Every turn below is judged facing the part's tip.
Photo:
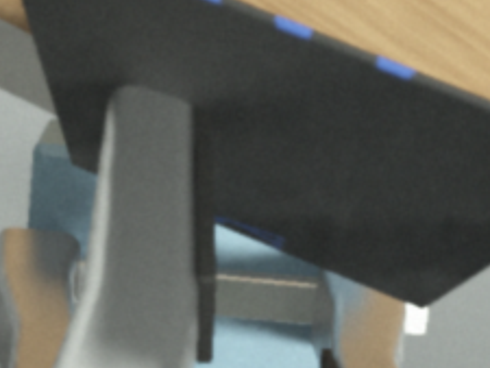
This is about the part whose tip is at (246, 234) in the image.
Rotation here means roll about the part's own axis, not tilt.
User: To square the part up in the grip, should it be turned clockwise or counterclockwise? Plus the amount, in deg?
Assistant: 23 degrees clockwise
